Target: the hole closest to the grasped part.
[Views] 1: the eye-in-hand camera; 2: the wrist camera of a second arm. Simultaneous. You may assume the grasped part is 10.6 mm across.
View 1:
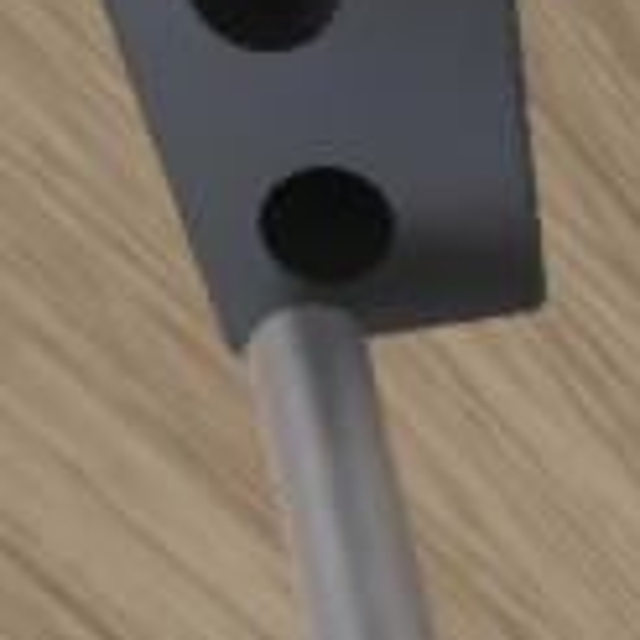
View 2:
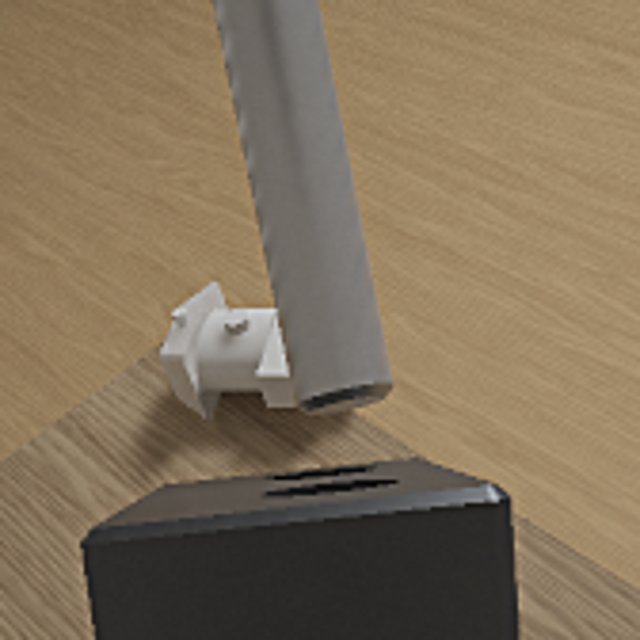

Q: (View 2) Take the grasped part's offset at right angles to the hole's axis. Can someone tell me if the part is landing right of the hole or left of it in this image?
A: It's landing right of it.
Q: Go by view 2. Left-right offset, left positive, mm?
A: -3.3 mm
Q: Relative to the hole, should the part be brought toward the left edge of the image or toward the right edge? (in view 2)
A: It should be brought toward the left edge.
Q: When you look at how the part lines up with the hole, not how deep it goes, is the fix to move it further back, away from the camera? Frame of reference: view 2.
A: No
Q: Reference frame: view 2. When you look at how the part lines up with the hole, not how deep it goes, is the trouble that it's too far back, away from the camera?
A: Yes
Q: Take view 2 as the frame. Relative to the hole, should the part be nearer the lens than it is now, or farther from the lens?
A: Nearer
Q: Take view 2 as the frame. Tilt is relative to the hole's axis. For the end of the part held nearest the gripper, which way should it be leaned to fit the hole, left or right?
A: right
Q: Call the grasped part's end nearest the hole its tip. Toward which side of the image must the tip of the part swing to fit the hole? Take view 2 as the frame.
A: Left
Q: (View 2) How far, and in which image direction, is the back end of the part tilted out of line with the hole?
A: 6° to the left
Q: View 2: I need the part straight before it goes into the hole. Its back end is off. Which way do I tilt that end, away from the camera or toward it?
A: Toward the camera.
